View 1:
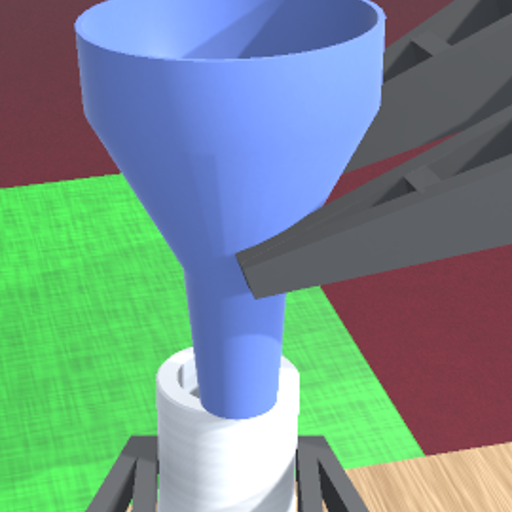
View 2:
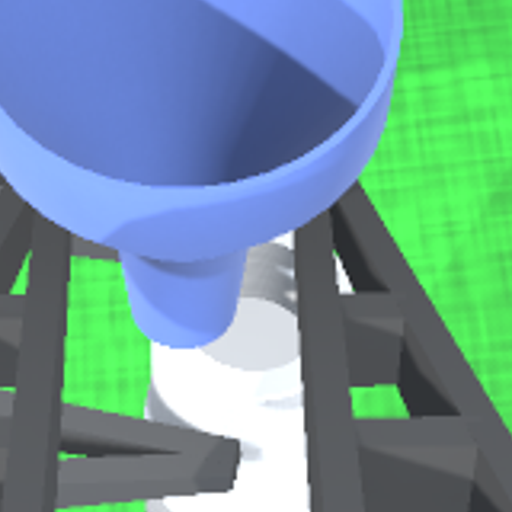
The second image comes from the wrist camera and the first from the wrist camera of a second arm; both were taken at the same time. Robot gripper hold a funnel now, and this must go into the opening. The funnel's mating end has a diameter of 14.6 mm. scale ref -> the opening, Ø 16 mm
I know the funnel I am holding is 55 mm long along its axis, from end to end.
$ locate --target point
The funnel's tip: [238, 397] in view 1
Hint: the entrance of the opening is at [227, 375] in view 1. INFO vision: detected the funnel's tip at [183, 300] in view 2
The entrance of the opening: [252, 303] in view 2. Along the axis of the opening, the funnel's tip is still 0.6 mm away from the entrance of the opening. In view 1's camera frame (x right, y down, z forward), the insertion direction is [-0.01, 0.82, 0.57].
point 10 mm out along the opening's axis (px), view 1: [228, 318]
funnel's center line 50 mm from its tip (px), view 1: [230, 56]
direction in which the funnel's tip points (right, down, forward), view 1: [0.03, 0.81, 0.58]
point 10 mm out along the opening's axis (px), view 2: [255, 263]
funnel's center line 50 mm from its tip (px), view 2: [181, 36]
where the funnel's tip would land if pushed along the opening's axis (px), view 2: [183, 303]
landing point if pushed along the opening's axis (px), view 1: [238, 401]
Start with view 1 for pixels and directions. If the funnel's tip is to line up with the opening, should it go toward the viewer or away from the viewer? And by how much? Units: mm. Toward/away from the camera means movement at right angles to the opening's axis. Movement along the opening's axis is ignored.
away, 7.4 mm
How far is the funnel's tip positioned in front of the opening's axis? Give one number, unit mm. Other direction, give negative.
+7.4
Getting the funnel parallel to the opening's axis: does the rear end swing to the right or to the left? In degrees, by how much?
right, 2 degrees
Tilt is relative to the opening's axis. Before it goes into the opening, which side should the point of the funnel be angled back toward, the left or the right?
It should be angled back toward the left.
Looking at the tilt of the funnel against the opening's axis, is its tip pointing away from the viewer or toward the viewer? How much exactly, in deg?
away, 1 degree
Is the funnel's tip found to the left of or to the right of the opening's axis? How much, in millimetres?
right, 1.7 mm
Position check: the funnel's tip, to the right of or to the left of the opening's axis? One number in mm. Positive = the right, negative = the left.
+1.7
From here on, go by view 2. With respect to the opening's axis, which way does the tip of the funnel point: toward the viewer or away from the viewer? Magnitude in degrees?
toward, 2 degrees
